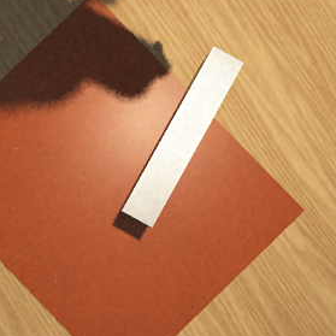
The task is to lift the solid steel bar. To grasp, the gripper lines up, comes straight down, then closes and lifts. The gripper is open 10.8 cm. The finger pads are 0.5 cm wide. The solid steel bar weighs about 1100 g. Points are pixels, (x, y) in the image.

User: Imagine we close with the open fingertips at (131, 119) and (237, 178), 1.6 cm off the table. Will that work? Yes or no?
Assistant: Yes
